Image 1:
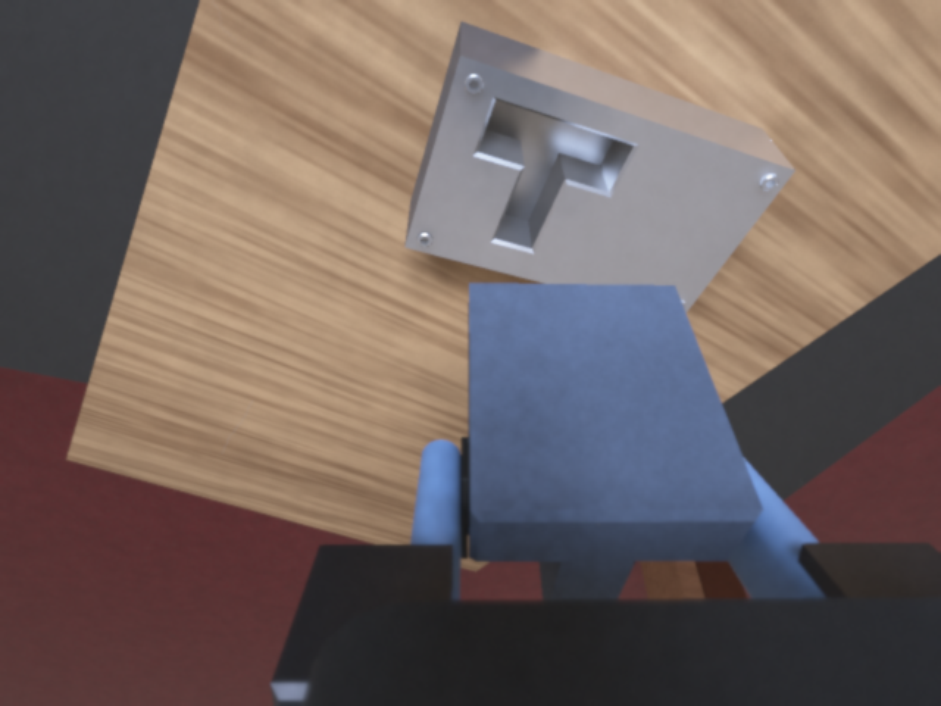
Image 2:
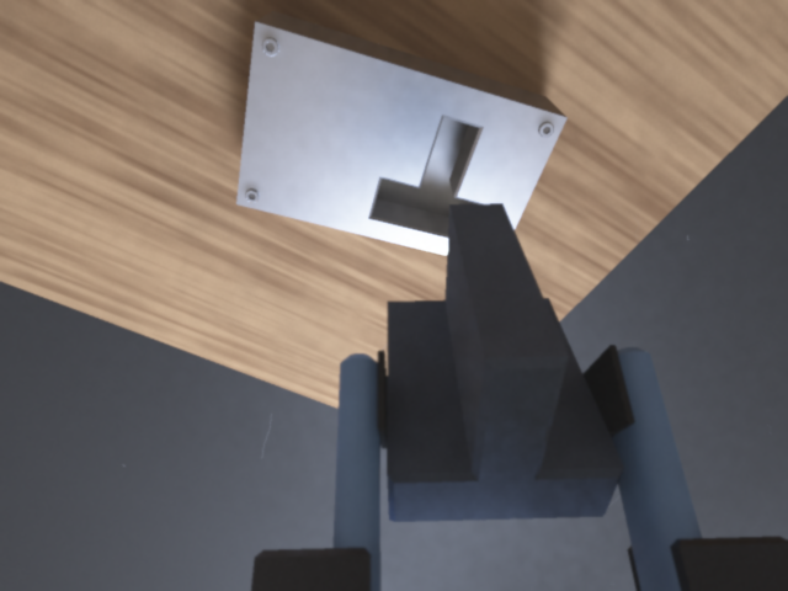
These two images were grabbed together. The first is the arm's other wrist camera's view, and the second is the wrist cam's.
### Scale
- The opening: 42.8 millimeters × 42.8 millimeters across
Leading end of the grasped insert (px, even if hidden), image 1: (559, 352)
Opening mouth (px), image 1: (538, 190)
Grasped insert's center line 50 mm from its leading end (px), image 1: (592, 563)
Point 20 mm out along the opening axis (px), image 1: (544, 226)
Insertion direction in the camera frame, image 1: [-0.02, -0.71, 0.70]
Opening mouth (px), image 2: (442, 180)
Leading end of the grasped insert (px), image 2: (469, 277)
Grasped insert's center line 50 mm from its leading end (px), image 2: (507, 440)
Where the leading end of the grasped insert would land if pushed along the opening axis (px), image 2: (444, 174)
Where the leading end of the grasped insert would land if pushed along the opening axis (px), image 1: (534, 196)
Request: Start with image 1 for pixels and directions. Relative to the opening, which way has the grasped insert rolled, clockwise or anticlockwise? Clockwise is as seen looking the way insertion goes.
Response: Anticlockwise
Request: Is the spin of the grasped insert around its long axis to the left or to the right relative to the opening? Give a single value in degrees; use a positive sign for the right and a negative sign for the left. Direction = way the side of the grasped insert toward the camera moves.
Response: -17
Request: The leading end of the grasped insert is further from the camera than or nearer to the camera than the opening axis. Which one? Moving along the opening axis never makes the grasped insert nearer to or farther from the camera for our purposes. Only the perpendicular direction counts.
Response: Further
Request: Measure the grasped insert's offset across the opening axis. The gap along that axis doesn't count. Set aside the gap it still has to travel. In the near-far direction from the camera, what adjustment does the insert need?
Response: Move it nearer the camera.
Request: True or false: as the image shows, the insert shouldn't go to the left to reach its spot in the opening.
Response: True
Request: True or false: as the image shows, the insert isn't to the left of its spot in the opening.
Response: False
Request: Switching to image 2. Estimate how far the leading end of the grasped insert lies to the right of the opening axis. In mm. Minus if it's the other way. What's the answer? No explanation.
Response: 1.5
